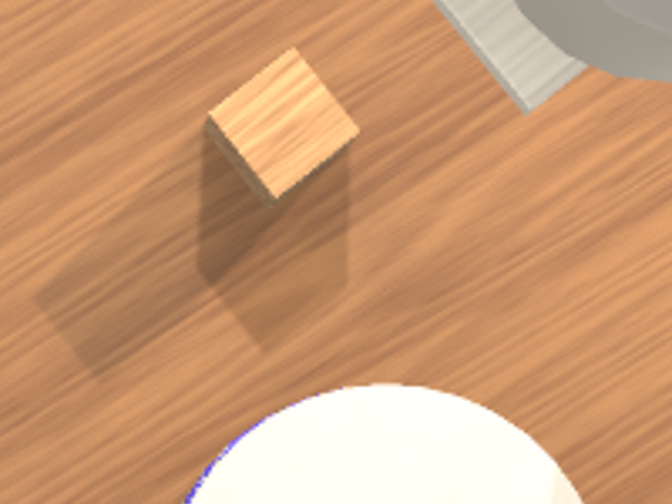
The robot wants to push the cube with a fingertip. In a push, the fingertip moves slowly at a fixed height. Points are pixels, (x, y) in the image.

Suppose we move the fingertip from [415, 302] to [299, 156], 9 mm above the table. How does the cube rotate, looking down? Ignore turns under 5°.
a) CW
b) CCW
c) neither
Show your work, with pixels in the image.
In the image, it goes mostly up.
The center of mass is at [280, 129].
The push's line passes through the center of mass.
Pushing up, through the center of mass, slides it with almost no turn.
Answer: c
